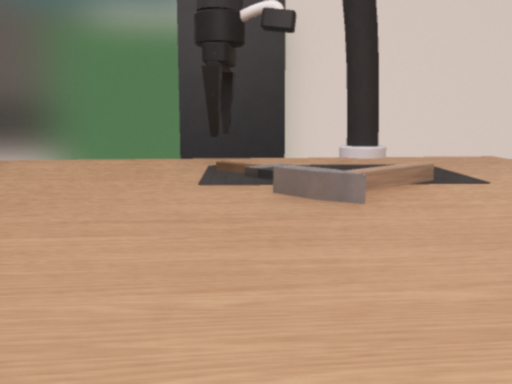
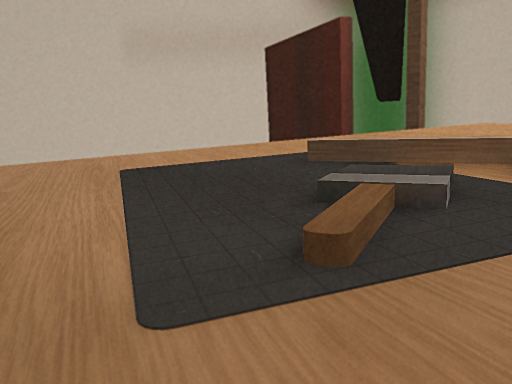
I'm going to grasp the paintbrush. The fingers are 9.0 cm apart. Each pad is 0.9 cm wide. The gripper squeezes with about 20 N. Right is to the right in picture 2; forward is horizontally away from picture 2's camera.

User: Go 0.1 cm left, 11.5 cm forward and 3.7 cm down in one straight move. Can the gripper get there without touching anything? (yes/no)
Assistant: yes
